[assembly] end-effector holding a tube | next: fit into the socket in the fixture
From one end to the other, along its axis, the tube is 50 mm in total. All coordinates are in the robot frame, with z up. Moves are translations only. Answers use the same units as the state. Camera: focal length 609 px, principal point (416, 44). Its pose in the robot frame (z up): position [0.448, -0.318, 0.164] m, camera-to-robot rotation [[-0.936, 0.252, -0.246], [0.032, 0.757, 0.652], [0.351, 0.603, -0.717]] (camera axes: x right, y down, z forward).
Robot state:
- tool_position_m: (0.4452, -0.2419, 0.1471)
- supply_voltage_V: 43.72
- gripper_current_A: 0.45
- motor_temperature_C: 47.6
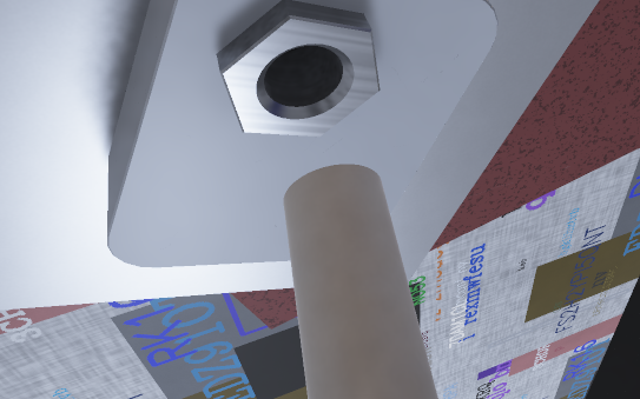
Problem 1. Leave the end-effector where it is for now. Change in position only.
(0.0000, 0.0000, 0.0000)
